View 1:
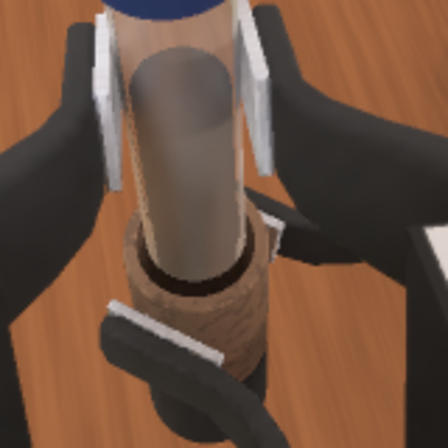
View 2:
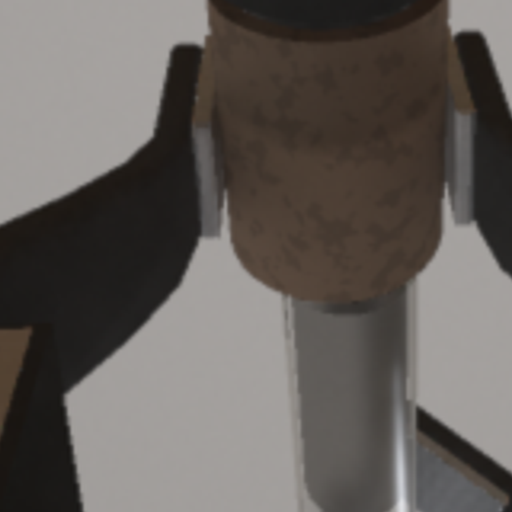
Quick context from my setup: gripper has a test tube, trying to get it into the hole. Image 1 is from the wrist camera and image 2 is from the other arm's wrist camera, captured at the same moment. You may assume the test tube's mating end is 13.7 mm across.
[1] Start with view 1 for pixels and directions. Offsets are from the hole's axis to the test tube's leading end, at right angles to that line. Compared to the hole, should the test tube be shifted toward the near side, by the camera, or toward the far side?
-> Toward the far side, 1 mm.
